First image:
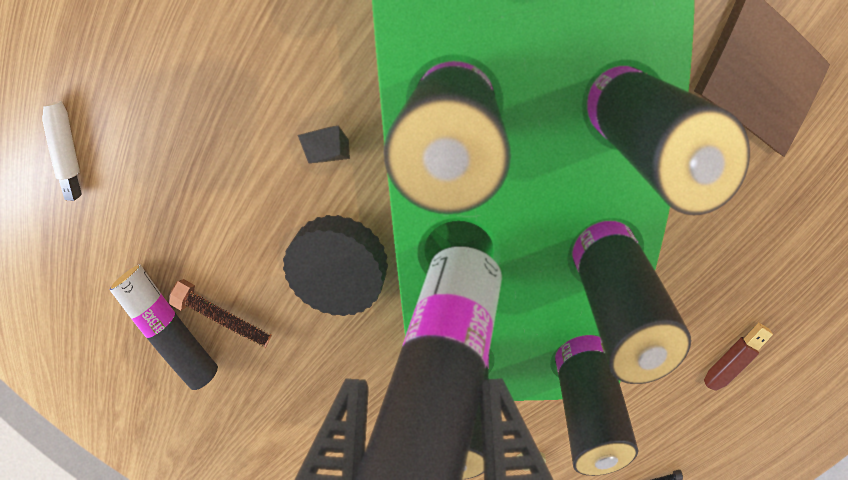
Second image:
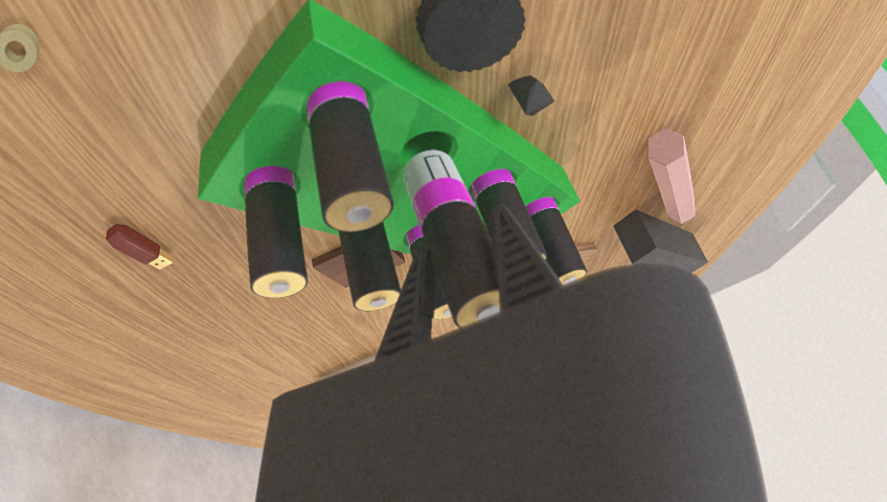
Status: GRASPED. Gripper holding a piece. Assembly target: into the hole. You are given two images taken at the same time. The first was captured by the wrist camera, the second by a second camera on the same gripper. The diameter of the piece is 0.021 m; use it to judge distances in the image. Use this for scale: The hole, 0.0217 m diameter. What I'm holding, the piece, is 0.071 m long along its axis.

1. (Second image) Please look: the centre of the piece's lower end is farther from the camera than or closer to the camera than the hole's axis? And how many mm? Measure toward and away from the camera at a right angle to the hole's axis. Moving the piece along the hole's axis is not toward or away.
0.4 mm farther

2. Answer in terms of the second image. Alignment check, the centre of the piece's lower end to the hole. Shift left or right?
Right

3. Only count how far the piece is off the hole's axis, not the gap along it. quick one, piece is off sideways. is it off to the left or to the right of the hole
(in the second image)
to the left

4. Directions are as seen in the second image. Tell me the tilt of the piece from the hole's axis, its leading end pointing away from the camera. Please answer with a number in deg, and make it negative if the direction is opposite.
13

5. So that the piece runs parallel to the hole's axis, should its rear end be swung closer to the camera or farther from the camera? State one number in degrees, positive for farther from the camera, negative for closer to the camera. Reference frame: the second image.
13

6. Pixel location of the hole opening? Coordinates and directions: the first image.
[458, 255]

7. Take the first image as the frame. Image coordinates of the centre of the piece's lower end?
[465, 273]

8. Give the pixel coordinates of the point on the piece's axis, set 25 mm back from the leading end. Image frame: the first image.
[448, 341]

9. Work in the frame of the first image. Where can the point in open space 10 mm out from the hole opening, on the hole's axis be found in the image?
[457, 273]

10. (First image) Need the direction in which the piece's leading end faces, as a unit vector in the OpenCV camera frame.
[0.24, -0.64, 0.73]

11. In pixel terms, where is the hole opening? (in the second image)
[428, 153]

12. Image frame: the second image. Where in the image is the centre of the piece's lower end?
[428, 171]

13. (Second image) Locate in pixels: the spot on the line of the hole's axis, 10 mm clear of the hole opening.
[434, 171]

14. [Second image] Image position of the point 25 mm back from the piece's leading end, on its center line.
[445, 212]

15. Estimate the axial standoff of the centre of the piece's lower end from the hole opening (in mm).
8.7

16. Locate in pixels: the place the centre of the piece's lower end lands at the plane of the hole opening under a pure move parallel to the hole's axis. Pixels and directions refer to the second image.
[423, 155]

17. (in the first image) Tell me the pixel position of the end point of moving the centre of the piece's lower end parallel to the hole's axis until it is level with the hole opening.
[466, 257]

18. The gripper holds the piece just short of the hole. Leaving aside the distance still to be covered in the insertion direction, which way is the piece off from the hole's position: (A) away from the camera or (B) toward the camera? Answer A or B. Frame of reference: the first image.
A

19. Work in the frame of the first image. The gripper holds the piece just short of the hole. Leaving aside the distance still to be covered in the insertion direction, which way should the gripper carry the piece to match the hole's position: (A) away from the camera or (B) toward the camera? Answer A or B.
B
